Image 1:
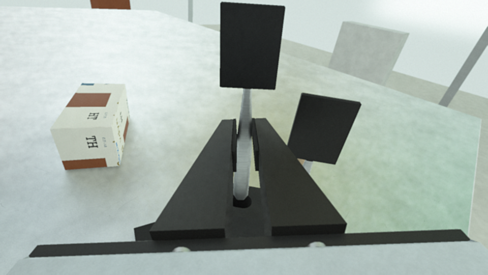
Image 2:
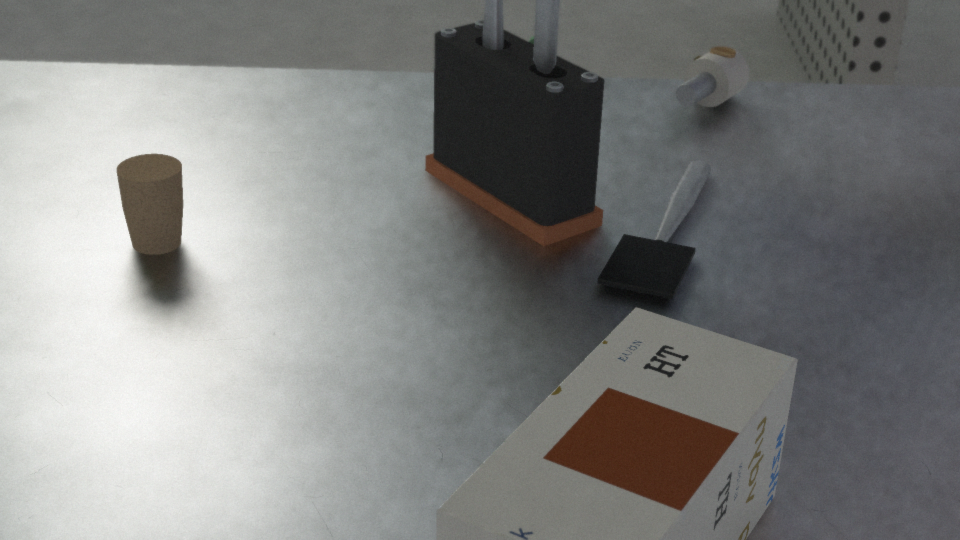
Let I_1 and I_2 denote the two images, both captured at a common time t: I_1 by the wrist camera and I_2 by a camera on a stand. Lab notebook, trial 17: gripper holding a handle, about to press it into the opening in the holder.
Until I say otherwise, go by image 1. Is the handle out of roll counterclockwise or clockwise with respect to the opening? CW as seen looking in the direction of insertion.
counterclockwise
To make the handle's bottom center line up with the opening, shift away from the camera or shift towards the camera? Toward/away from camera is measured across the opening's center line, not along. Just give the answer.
towards
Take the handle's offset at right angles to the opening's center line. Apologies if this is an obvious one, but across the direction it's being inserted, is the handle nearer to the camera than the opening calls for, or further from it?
further
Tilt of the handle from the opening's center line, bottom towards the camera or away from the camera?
towards
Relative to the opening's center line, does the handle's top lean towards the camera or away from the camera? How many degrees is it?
away, 4 degrees
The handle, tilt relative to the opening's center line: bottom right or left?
right
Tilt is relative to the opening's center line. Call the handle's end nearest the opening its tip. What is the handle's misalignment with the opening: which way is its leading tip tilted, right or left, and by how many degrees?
Right, 5 degrees
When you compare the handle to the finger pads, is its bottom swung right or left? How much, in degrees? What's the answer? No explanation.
left, 5 degrees
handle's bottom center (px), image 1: [240, 198]
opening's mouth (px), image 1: [239, 200]
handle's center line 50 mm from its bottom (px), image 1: [244, 135]
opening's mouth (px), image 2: [548, 70]
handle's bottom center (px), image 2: [544, 70]
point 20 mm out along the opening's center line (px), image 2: [550, 23]
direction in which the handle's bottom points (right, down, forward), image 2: [-0.02, 0.81, 0.59]
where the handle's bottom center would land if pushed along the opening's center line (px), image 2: [544, 71]
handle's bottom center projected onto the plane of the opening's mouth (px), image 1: [240, 198]
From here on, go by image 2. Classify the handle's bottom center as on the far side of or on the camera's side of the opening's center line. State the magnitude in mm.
camera's side, 1.1 mm
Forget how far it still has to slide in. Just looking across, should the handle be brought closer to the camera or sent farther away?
farther away
